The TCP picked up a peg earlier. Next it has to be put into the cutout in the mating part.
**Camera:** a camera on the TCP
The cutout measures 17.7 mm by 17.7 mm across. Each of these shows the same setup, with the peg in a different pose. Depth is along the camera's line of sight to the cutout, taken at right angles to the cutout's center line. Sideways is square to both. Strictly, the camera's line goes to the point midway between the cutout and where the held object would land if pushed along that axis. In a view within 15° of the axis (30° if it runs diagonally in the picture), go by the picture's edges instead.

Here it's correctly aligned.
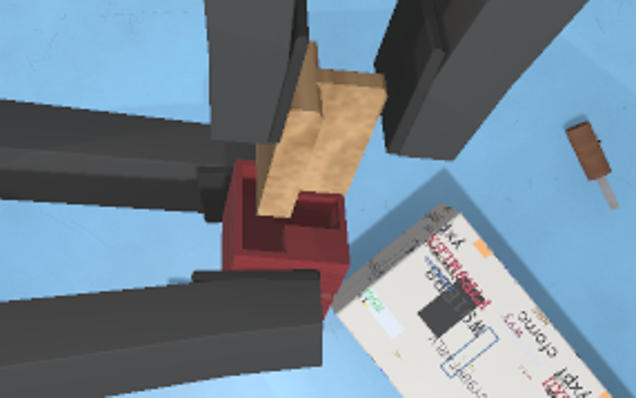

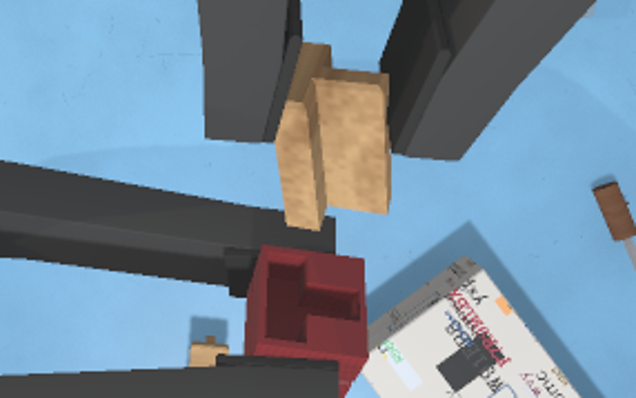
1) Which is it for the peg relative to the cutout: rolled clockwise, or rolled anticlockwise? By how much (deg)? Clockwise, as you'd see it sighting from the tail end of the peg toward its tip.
clockwise, 14 degrees
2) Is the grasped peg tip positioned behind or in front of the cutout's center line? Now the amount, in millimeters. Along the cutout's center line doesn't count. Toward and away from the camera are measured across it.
behind, 4.9 mm
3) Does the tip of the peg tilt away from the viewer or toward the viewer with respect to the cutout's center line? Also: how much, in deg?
toward, 3 degrees

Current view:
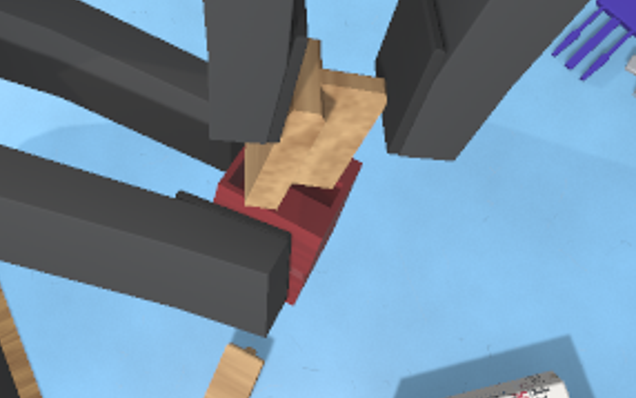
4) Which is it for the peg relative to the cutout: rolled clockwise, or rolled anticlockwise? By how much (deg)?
anticlockwise, 27 degrees
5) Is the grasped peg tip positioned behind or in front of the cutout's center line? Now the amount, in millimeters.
in front, 4.0 mm
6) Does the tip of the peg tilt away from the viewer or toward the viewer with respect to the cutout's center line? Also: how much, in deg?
away, 7 degrees

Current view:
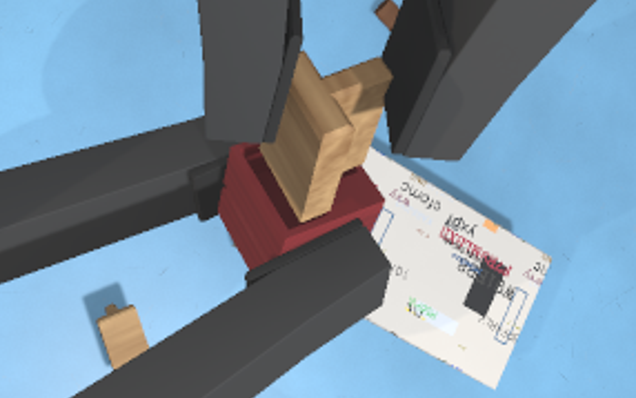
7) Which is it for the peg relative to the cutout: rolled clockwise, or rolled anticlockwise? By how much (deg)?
clockwise, 1 degree
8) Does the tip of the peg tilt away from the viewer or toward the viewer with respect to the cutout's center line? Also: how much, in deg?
away, 8 degrees

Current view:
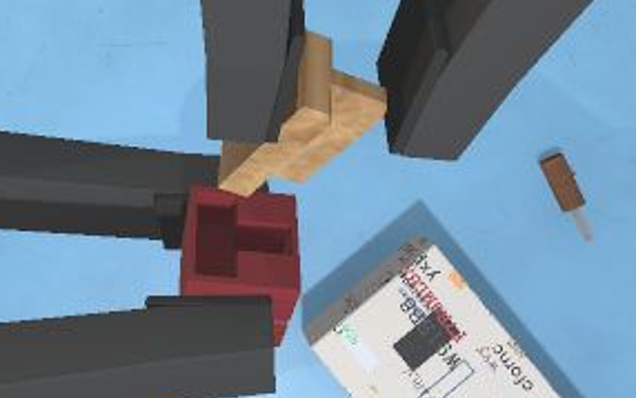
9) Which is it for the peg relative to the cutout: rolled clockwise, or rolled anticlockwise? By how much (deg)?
clockwise, 2 degrees
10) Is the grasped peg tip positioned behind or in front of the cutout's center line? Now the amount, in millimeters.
behind, 4.9 mm
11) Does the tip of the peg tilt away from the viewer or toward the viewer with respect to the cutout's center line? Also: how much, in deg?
away, 4 degrees
